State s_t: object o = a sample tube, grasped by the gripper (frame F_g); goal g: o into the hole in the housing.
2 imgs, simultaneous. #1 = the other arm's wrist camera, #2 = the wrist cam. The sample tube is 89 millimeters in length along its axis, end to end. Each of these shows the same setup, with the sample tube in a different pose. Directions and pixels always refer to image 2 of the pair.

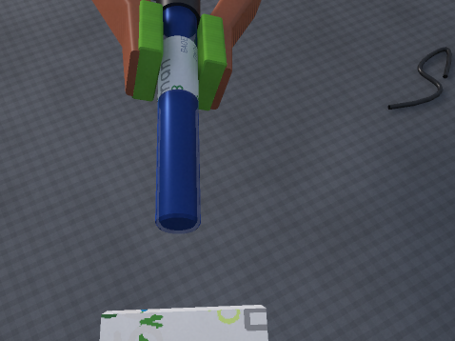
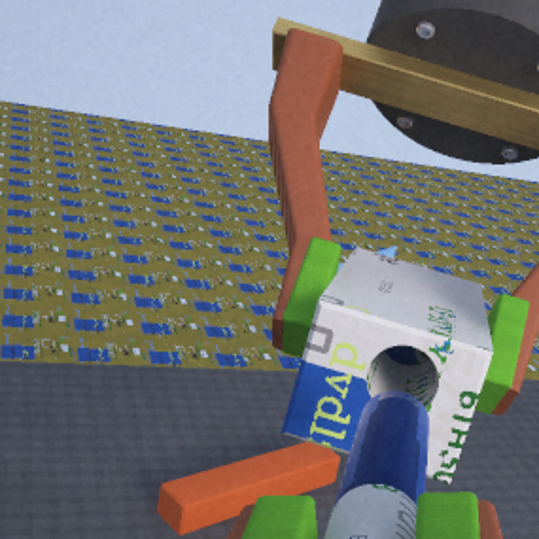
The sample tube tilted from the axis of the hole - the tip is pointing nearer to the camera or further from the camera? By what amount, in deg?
0 deg
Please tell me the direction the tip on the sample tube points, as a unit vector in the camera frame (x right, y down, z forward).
[0.06, -0.19, 0.98]

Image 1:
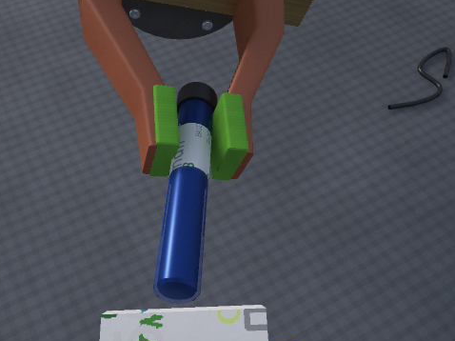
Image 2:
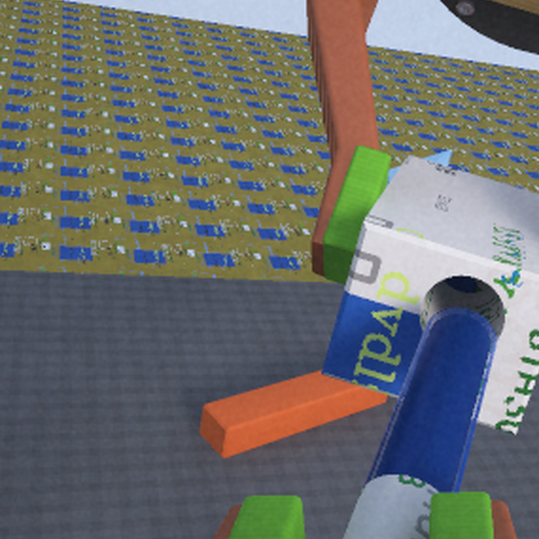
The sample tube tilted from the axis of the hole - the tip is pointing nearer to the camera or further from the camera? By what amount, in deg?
15 deg nearer
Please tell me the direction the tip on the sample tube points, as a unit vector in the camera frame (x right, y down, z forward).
[0.24, -0.51, 0.82]

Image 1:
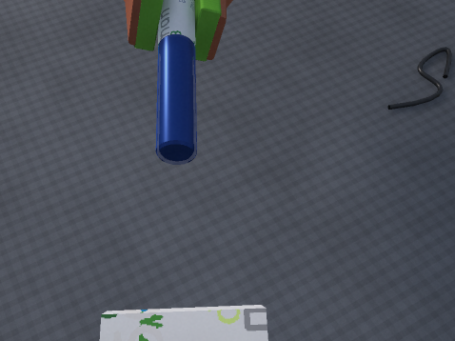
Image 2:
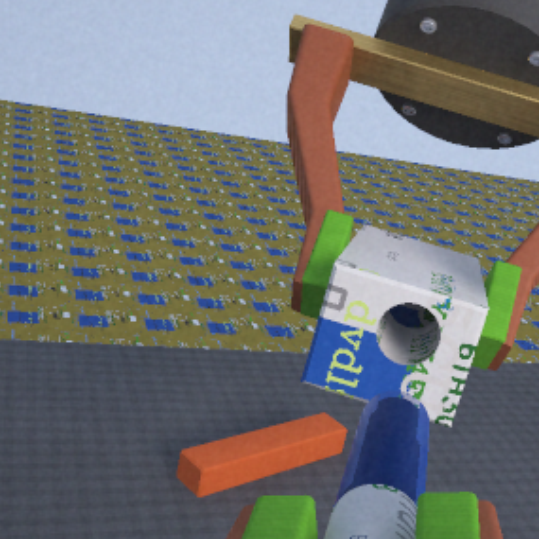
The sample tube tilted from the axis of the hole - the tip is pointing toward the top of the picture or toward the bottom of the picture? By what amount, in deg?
0 deg
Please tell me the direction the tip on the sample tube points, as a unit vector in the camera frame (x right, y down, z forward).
[0.06, -0.19, 0.98]
